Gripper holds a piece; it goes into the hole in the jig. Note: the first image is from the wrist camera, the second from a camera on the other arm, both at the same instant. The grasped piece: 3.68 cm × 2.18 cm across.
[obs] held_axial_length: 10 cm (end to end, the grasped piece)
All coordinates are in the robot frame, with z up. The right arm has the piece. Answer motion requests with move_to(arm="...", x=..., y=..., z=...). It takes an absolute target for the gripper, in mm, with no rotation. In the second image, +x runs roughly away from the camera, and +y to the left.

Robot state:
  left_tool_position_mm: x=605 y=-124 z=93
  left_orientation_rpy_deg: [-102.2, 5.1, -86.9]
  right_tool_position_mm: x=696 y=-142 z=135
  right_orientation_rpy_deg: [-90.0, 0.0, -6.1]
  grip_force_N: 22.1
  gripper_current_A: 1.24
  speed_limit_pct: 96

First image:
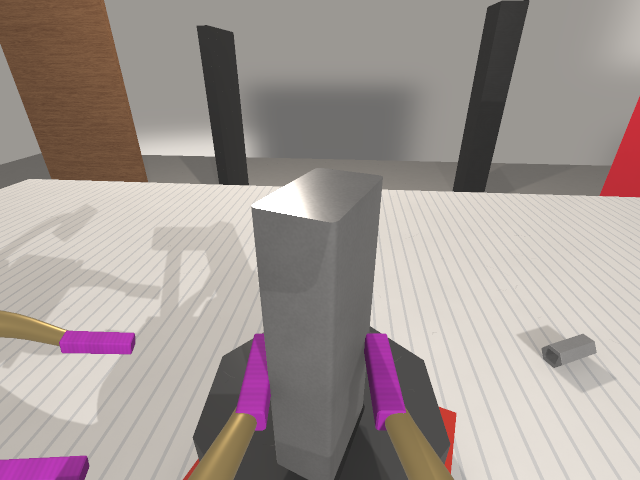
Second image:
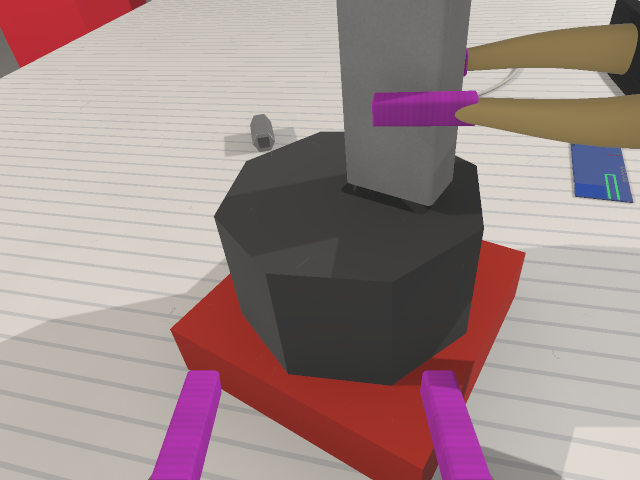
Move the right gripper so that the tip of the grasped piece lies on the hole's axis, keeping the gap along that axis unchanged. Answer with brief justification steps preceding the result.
Now at x=696 y=-142 z=135
Move by x=2 y=2 z=0
x: 696 + 2 = 698
y: -142 + 2 = -140
z: 135 + 0 = 135
So: move_to(arm="right", x=698, y=-140, z=135)

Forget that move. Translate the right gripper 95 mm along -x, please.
move_to(arm="right", x=601, y=-142, z=135)
